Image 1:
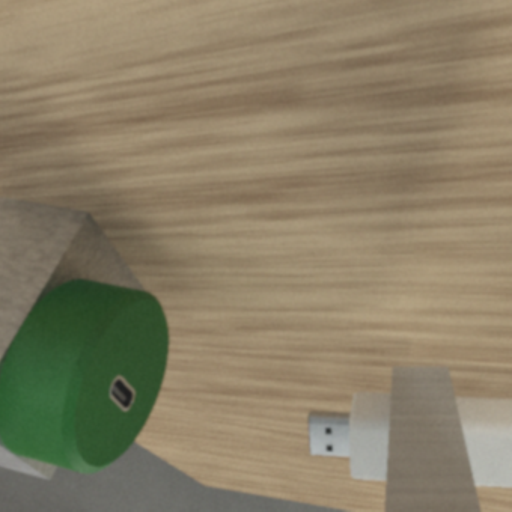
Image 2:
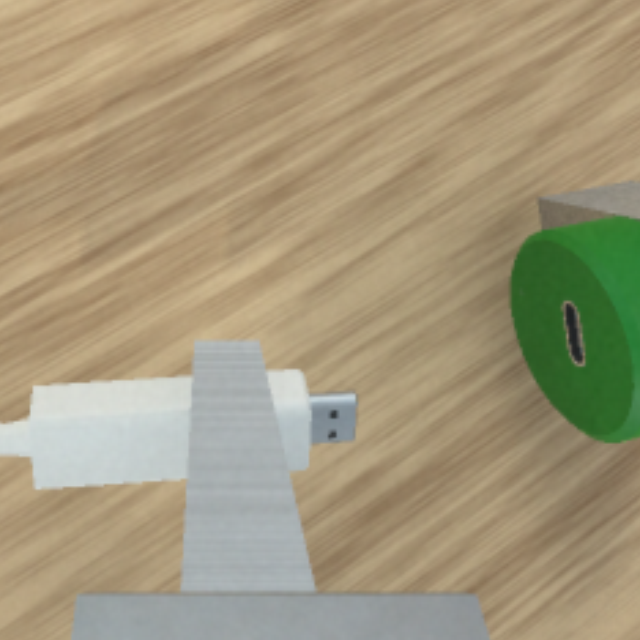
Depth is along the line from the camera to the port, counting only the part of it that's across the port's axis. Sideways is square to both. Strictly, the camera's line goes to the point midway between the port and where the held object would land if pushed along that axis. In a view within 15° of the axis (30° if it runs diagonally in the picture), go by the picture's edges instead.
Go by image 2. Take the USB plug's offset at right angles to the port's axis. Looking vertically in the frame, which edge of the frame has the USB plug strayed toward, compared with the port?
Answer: The bottom edge
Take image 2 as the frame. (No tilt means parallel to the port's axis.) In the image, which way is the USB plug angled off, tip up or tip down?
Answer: Tip down
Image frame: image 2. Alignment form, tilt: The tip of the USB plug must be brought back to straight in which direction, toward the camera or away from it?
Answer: The tip must be brought back 8.4° away from the camera.
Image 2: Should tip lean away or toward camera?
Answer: away
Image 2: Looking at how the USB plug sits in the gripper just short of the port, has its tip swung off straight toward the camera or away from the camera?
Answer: Its tip has swung 8.4° toward the camera.
